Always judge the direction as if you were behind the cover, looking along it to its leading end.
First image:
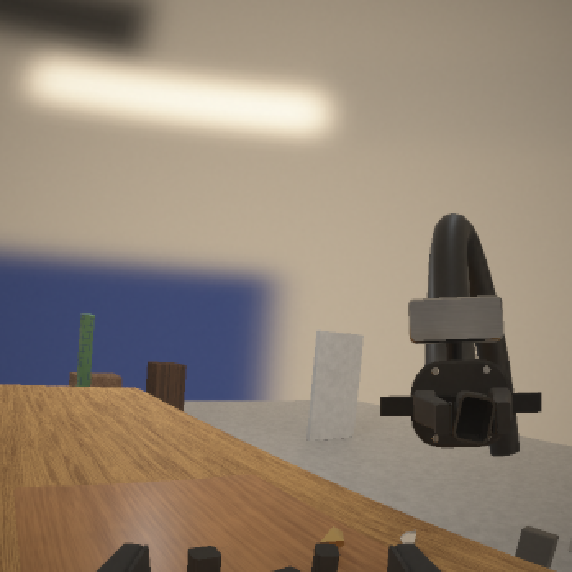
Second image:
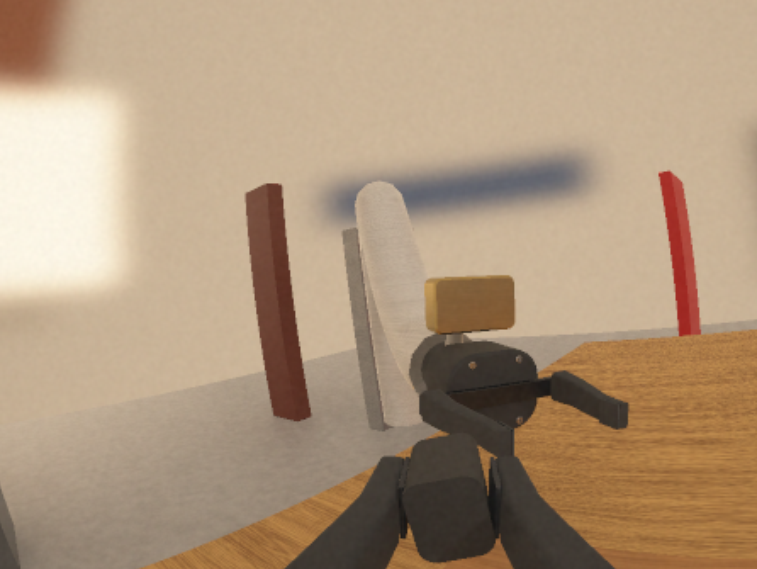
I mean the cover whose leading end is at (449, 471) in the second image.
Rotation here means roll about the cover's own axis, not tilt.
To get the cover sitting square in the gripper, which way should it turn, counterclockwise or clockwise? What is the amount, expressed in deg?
12 degrees clockwise
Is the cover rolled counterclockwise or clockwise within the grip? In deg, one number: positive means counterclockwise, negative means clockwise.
12
